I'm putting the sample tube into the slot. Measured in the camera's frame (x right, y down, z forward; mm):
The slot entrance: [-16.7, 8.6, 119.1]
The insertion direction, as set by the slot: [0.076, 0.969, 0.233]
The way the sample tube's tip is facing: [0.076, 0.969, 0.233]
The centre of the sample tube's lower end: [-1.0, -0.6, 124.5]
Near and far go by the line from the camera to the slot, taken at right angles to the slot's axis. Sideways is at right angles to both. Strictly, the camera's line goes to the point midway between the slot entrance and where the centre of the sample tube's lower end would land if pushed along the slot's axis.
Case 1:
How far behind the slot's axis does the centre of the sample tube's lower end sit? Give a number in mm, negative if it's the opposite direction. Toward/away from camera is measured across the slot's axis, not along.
+5.8
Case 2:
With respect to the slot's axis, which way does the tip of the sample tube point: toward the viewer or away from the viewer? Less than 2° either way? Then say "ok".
ok
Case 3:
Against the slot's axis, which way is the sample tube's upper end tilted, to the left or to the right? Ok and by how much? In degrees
0.0°
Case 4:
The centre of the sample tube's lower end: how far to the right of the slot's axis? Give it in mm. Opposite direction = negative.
+16.8
